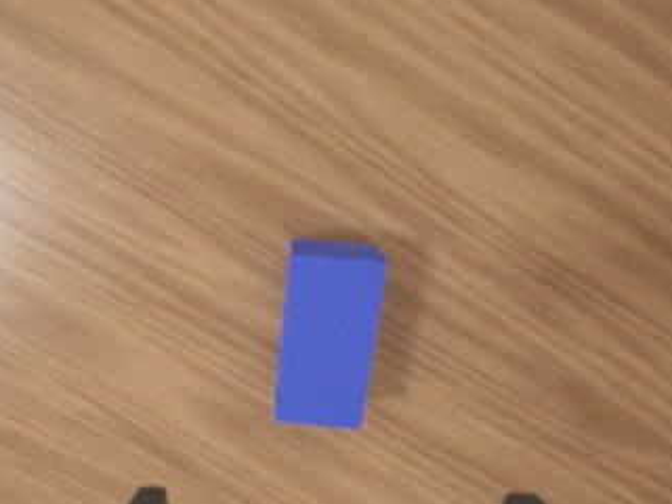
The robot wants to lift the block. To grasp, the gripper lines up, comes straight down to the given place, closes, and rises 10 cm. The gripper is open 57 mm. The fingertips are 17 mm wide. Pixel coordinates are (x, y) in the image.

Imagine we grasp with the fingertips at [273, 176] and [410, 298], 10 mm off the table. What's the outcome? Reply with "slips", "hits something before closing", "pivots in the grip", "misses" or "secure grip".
slips
